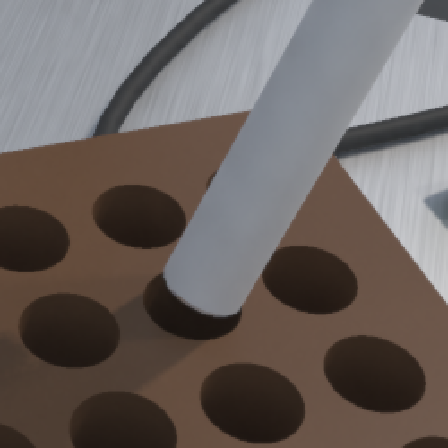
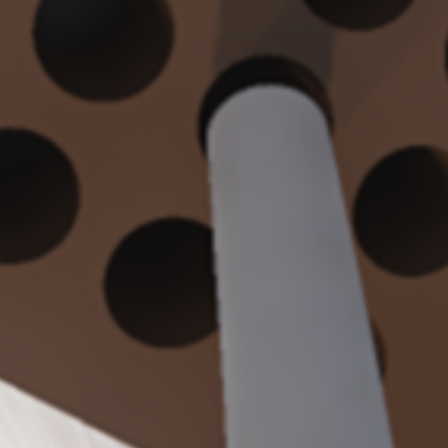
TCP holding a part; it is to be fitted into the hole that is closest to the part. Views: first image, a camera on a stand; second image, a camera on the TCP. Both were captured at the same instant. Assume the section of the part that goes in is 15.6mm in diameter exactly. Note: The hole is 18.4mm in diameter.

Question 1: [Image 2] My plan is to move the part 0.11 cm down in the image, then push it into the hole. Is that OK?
Not yet. That move goes the wrong way. Tilt the part's tail end 5.8° right and 19.8° up in the image, pivoting on its tip. Shift the part 0.11 cm up in the image. Then push it straight in.
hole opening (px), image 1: [192, 303]
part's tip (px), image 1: [199, 291]
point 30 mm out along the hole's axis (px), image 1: [223, 181]
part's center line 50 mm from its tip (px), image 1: [333, 59]
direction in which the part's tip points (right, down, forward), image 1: [-0.38, 0.78, 0.51]
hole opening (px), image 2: [266, 124]
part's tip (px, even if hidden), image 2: [267, 135]
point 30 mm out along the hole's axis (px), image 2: [319, 169]
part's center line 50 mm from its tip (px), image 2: [301, 386]
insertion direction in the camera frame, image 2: [0.00, -0.19, 0.98]
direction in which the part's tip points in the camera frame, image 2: [0.10, -0.51, 0.85]
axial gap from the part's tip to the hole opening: 0.26 cm
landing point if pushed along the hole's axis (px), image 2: [263, 132]
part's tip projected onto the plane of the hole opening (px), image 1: [197, 301]
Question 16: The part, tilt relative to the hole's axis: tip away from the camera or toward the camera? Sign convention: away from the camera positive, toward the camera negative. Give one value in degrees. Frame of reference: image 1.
-15.6
